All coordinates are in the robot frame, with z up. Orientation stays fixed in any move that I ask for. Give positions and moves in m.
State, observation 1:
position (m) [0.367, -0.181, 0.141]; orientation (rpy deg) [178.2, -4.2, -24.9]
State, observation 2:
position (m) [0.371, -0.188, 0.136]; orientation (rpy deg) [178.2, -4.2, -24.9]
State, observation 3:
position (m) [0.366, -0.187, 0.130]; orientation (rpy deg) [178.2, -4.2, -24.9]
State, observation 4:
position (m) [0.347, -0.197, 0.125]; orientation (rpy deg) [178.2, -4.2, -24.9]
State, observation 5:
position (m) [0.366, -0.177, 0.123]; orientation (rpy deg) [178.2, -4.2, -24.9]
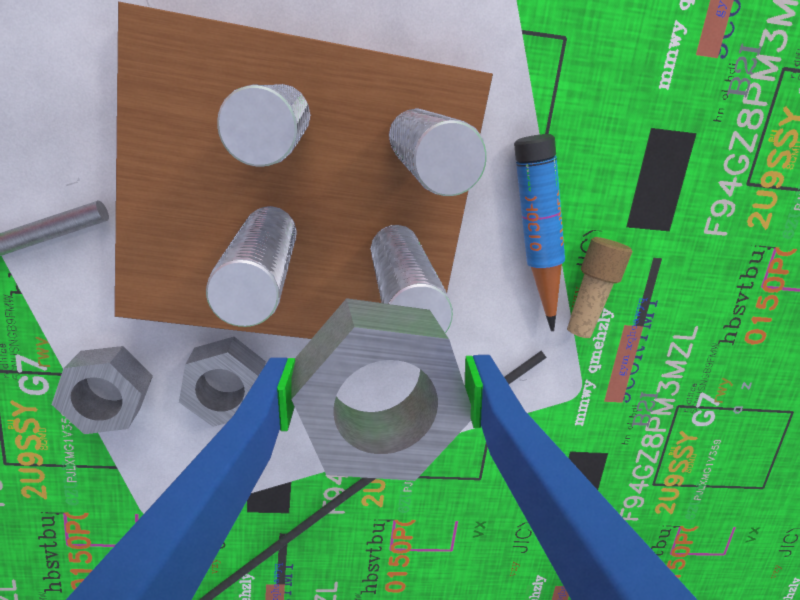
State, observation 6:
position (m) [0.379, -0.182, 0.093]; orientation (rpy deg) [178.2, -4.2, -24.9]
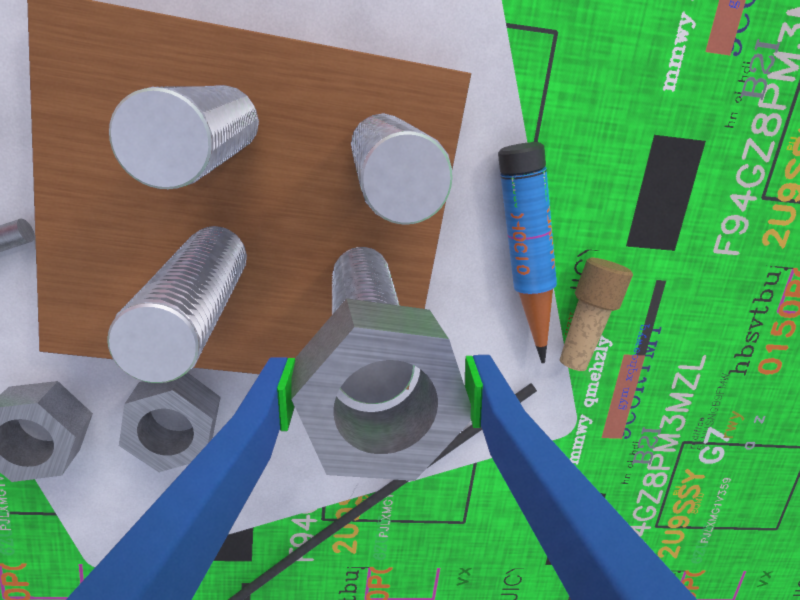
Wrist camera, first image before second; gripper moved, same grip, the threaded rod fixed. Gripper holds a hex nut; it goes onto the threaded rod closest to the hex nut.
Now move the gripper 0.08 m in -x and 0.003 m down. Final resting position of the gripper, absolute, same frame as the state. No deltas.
[0.299, -0.182, 0.090]

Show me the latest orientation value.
[178.2, -4.2, -24.9]

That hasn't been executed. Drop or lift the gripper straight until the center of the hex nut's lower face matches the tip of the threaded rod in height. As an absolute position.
[0.379, -0.182, 0.089]
